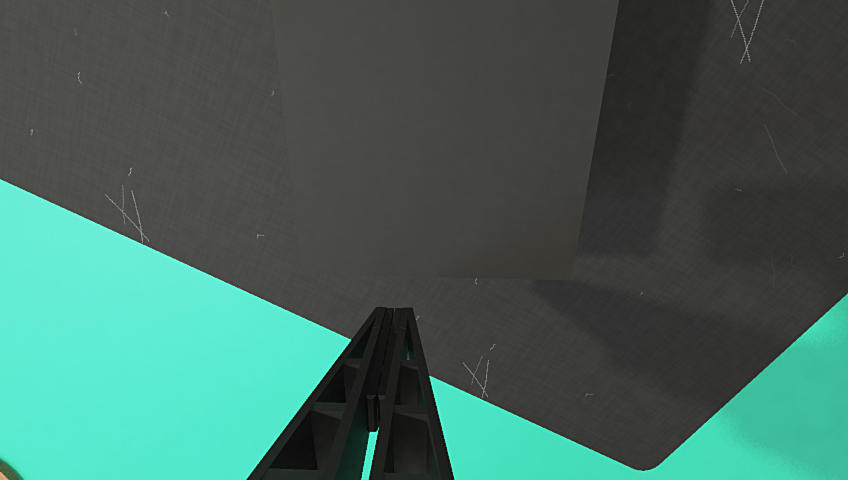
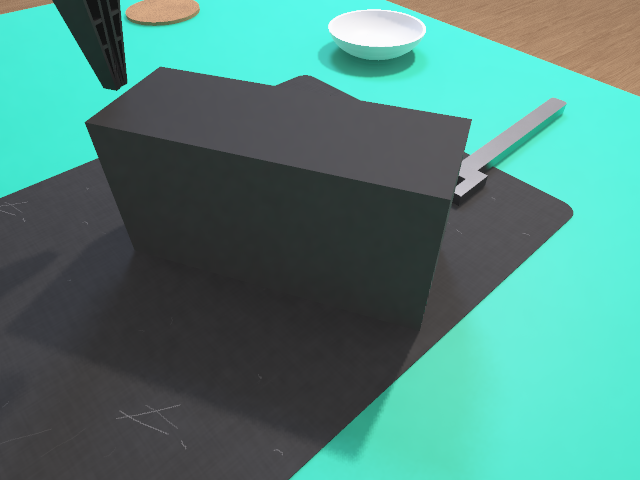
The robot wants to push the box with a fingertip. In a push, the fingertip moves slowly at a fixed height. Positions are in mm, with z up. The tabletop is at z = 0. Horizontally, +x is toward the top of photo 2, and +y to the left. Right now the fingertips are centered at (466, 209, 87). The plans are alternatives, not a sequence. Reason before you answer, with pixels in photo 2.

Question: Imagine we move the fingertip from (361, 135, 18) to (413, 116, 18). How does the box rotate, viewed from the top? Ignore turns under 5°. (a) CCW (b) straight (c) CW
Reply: Center of mass: (283, 192)
Path: (237, 304) to (280, 234)
Looking along the push, its line passes 1 mm left of the center of mass.
That leaves almost no lever to turn it.
Answer: b

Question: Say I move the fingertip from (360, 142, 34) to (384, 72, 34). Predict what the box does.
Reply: Center of mass: (283, 192)
Path: (218, 286) to (357, 251)
Looking along the push, its line passes 46 mm right of the center of mass.
Pushing on the right turns it counterclockwise.
Answer: It slides, and turns counterclockwise by about 15° (seen from above).

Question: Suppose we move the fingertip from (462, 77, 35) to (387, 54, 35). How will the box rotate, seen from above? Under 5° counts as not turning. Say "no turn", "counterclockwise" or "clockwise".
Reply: Center of mass: (283, 192)
Path: (342, 163) to (392, 246)
Looking along the push, its line passes 46 mm left of the center of mass.
Pushing on the left turns it clockwise.
Answer: clockwise

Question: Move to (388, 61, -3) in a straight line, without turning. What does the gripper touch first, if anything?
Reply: Path of the gripper's tip: (115, 85) to (373, 290)
Height above the table: 87 mm to -3 mm
After 12 mm, a finger hits the box at (131, 87).
Answer: The box

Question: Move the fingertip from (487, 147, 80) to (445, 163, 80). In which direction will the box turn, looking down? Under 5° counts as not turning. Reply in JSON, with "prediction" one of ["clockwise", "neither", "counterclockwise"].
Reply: Center of mass: (283, 192)
Path: (229, 78) to (191, 114)
Looking along the push, its line passes 56 mm right of the center of mass.
Pushing on the right turns it counterclockwise.
Answer: {"prediction": "counterclockwise"}

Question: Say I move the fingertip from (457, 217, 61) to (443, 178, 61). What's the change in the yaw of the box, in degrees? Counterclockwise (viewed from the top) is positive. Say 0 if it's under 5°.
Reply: Center of mass: (283, 192)
Path: (110, 132) to (170, 145)
The line of the push goes through the center of mass.
That leaves almost no lever to turn it.
Answer: 0
